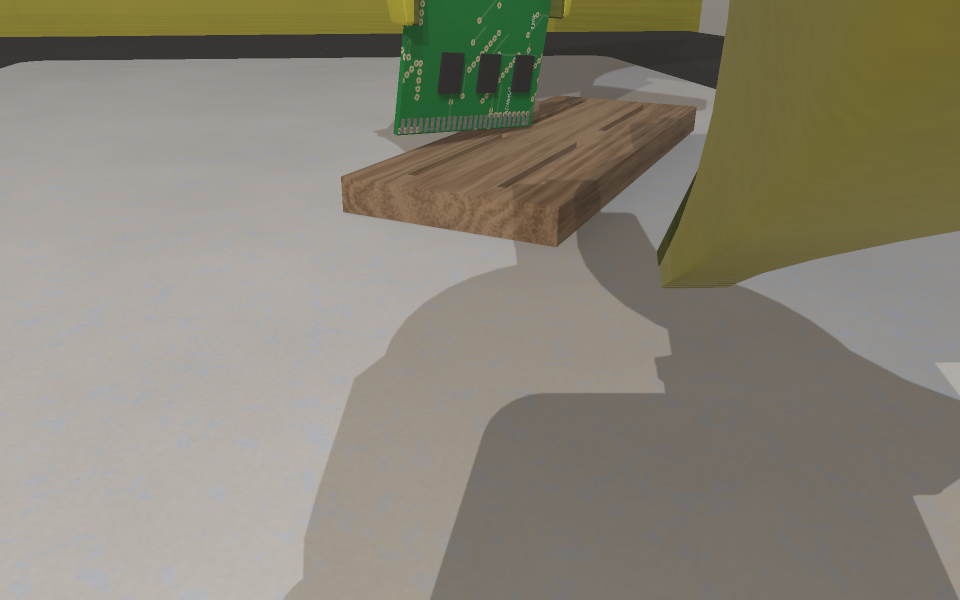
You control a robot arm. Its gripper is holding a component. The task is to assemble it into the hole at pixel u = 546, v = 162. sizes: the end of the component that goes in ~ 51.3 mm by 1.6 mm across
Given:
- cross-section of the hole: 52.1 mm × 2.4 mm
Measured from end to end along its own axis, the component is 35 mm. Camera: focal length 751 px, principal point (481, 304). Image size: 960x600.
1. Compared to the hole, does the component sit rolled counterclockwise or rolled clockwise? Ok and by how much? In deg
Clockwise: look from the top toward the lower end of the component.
17 degrees clockwise
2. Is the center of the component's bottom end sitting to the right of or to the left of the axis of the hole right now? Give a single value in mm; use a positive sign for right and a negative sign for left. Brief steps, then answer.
Lower end at (468, 129), hole at (546, 162)
Gap along the axis ≈ 3.1 mm
Pushed straight in, it lands at (467, 141)
Its miss has a component of 78.3 px left
Scale that way ≈ 3.92 px/mm
Offset = 78.3 / 3.92 = 20.0 mm
Final answer: -20.0
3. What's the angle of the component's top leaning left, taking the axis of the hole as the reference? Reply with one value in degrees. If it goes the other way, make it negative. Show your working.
Lower end at (468, 129)
30 mm back along its center line: (483, 10)
If it were straight, that would be at (468, 9)
The difference has a component of 15.6 px right
At about 3.98 px/mm, that's 15.6 / 3.98 = 3.9 mm
Its top leans asin(3.9 / 30) = 7° that way, so its lower end points left
Final answer: -7
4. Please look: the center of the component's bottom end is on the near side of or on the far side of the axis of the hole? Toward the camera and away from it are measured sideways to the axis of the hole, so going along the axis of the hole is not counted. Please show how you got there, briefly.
Lower end at (468, 129), hole at (546, 162)
Gap along the axis ≈ 3.1 mm
Pushed straight in, it lands at (467, 141)
Its miss has a component of 19.3 px to the far side
Scale that way ≈ 0.86 px/mm
Offset = 19.3 / 0.86 = 22.4 mm
Final answer: Far side
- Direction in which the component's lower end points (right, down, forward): [-0.14, 0.90, 0.41]
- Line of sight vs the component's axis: 79 degrees
